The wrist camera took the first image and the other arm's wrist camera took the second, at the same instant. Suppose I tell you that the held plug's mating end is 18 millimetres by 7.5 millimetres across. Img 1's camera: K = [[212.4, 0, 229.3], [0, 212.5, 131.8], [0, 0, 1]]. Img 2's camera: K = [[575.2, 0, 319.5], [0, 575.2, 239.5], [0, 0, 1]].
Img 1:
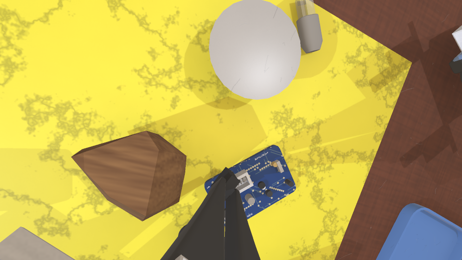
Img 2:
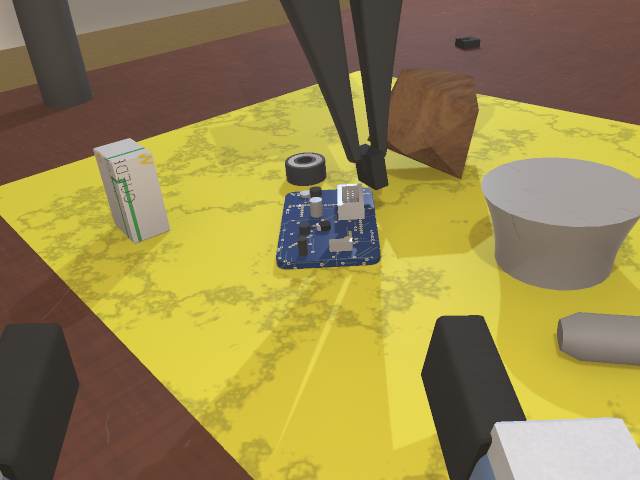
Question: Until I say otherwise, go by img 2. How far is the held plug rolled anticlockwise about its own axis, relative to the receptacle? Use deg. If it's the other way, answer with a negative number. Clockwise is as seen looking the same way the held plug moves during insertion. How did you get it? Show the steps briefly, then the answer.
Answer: Across its leading end, its midline runs from (366, 185) to (379, 180)
Matched to the receptacle, that would run from (365, 184) to (380, 182)
So it's rolled about 26° anticlockwise
Answer: 26
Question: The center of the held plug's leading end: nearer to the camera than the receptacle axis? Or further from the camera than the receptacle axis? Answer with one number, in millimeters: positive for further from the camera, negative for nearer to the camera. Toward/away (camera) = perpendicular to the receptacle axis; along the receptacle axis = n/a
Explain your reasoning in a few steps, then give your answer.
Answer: Img 2: leading end at (373, 183), receptacle at (350, 194)
Img 1: leading end at (222, 178), receptacle at (237, 185)
Let g be the gap along the axis, d the offset away from img 2's camera, and s the offset to the right in img 2
s ≈ 11.8 mm
In img 2 it looks 4.7 mm out along the axis: 0.9 g + 0.44 d - 0.01 s = 4.7
In img 1 it looks -6.1 mm across the axis (right is positive): -0.98 d + 0.19 s = -6.1
Solving: g = 1.2 mm, d = 8.5 mm
Answer: 8.5
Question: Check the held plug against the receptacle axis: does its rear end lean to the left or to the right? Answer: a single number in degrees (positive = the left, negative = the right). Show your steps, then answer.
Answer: Leading end at (373, 183)
10 mm back along its center line: (370, 165)
If it were straight, that would be at (372, 165)
The difference has a component of 2.4 px to the left
At about 2.02 px/mm, that's 2.4 / 2.02 = 1.2 mm
Its rear end leans asin(1.2 / 10) = 7° that way, so its leading end points to the right
Answer: 7
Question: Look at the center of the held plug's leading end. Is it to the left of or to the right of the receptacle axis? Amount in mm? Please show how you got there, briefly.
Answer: Leading end at (373, 183), receptacle at (350, 194)
Gap along the axis ≈ 1.2 mm
Pushed straight in, it lands at (373, 185)
Its miss has a component of 23.5 px to the right
Scale that way ≈ 2.0 px/mm
Offset = 23.5 / 2.0 = 11.8 mm
Answer: right, 11.8 mm
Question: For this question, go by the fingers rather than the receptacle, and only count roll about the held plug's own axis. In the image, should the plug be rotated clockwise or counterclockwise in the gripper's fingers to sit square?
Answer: clockwise
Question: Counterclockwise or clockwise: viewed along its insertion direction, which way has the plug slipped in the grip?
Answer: It has slipped counterclockwise in the grip.
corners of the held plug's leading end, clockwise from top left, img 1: (225, 166), (233, 171), (218, 190), (210, 185)
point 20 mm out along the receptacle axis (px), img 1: (245, 195)
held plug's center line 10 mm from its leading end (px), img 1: (224, 184)
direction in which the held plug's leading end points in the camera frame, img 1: [-0.24, -0.22, 0.95]
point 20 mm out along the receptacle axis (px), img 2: (348, 156)
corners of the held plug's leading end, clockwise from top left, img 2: (358, 180), (371, 176), (388, 185), (375, 190)
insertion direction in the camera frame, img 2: [0.08, 0.86, 0.51]
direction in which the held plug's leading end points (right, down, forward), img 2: [0.19, 0.86, 0.47]
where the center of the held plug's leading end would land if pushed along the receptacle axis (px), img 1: (221, 178)
